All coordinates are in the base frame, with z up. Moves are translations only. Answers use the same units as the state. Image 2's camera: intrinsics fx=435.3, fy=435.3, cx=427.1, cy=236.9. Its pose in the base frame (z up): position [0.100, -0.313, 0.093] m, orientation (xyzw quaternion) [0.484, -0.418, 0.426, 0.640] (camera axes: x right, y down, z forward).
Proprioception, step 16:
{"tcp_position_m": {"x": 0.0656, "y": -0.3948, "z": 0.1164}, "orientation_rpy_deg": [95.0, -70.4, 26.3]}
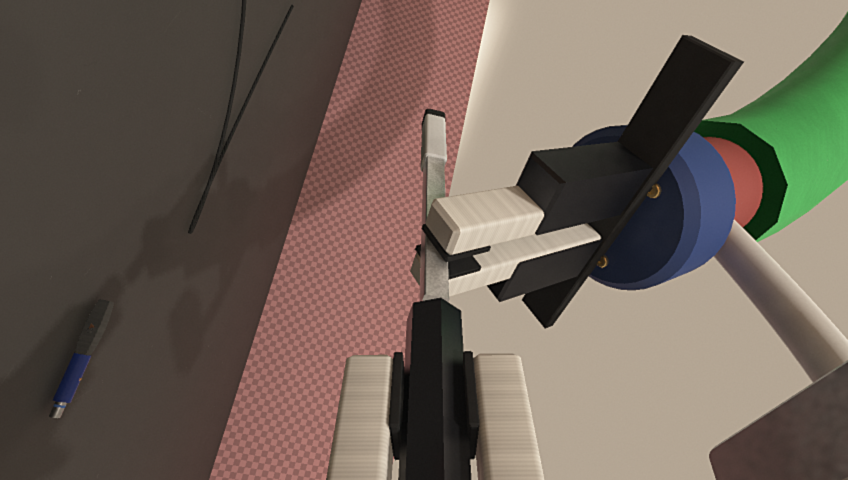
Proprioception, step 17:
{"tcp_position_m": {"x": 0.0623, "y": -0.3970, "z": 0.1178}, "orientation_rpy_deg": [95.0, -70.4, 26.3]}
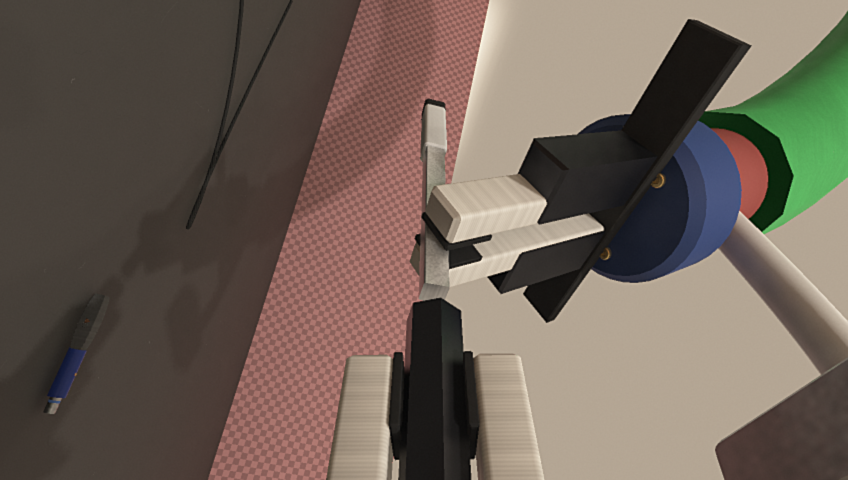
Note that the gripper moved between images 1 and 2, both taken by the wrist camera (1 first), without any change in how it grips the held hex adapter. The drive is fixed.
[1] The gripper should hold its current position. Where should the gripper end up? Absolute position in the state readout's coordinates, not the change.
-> {"x": 0.0623, "y": -0.3970, "z": 0.1178}
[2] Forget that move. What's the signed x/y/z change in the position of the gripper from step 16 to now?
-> {"x": -0.0033, "y": -0.0022, "z": 0.0014}
